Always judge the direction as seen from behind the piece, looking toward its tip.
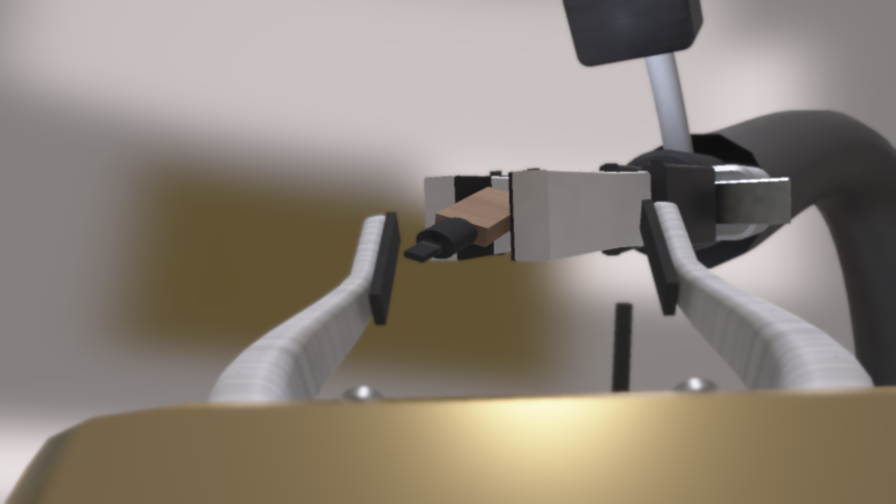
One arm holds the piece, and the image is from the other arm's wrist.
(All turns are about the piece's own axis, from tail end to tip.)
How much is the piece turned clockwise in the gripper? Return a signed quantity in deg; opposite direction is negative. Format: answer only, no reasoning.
-17
